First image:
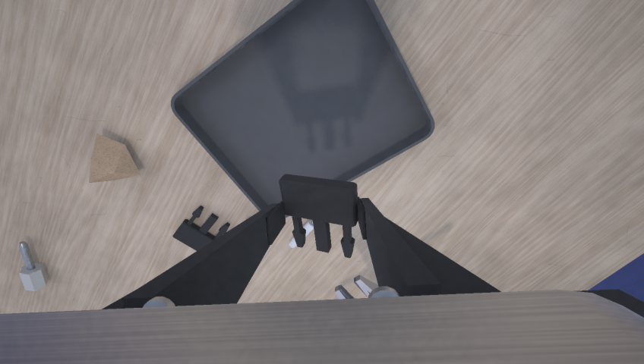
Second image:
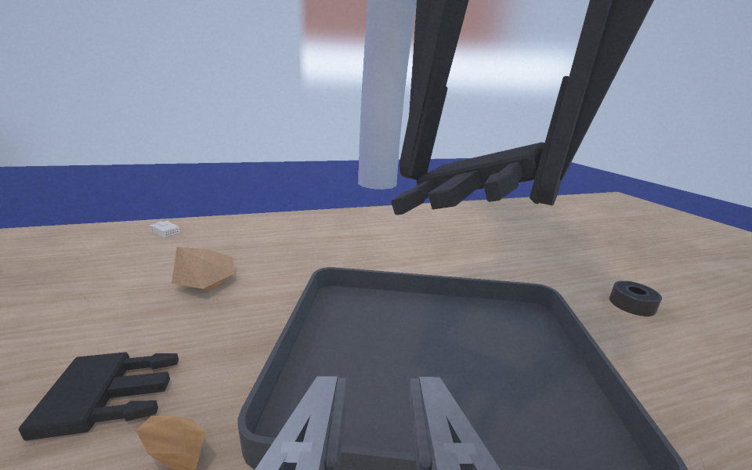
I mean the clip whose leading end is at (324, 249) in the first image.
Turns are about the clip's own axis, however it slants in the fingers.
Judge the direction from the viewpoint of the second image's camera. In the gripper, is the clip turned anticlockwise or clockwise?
Anticlockwise
